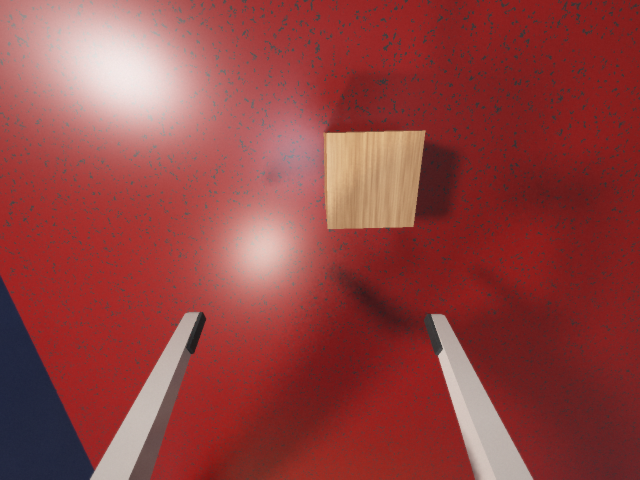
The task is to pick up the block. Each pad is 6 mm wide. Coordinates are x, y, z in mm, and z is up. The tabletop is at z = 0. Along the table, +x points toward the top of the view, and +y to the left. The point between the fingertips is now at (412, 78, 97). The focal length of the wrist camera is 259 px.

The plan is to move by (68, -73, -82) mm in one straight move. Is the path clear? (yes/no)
no
